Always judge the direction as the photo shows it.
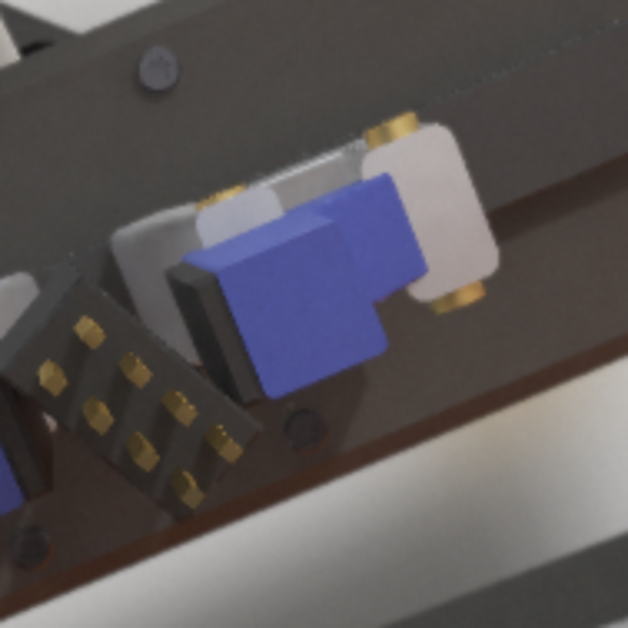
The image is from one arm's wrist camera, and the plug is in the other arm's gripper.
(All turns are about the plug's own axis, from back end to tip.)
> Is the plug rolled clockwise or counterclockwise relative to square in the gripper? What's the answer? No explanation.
counterclockwise
